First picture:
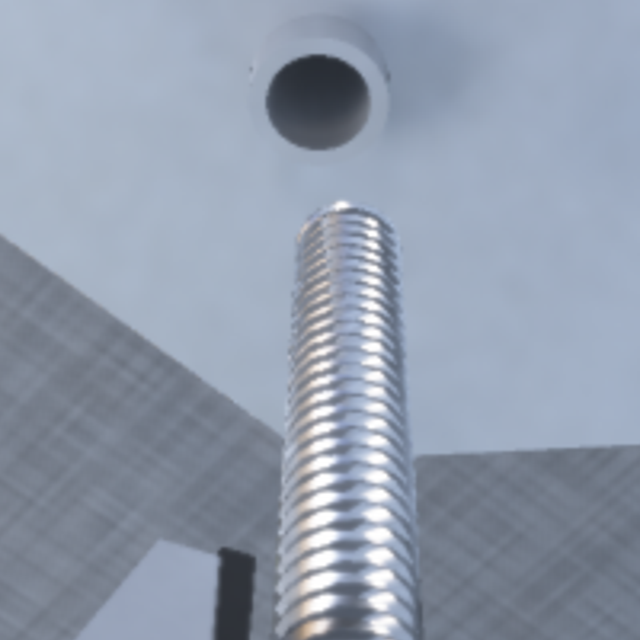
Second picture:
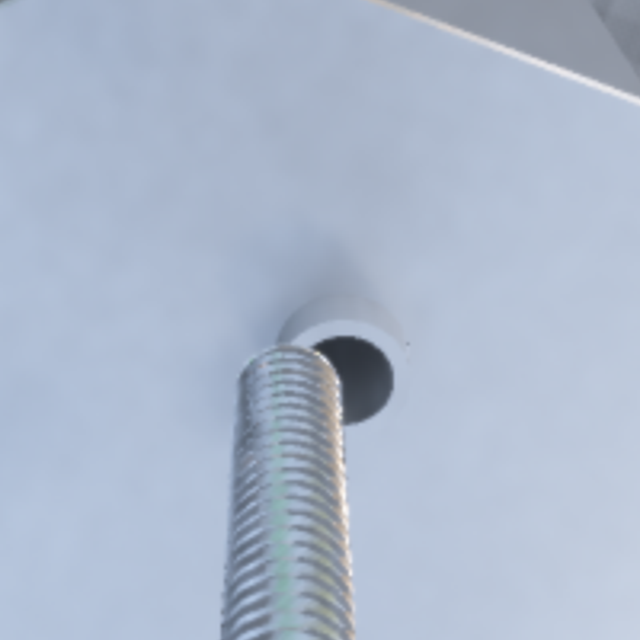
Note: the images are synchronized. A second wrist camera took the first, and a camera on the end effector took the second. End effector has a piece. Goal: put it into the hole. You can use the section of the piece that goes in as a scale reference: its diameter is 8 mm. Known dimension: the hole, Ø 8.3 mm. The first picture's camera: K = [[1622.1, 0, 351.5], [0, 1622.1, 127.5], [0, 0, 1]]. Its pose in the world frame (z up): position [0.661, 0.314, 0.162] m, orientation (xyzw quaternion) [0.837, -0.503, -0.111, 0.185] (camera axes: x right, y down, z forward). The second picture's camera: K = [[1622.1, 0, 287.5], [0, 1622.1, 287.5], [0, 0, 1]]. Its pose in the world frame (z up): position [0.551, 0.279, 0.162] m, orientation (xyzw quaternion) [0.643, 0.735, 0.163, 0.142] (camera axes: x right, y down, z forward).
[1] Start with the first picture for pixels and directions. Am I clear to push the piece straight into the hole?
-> Not yet. Move the piece 2.6 mm to the left and 6.5 mm toward the viewer. Then guide it straight in.
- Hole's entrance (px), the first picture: x=318, y=103
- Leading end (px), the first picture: x=348, y=244
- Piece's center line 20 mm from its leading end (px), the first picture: x=348, y=398
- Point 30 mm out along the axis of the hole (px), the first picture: x=309, y=299
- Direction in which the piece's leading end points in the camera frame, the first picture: [0.00, -0.42, 0.91]
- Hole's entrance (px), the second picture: x=343, y=381
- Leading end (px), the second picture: x=288, y=388
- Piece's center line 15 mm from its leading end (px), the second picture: x=288, y=497
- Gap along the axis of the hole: 11.1 mm
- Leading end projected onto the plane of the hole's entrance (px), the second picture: x=288, y=322
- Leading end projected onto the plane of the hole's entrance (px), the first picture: x=348, y=177
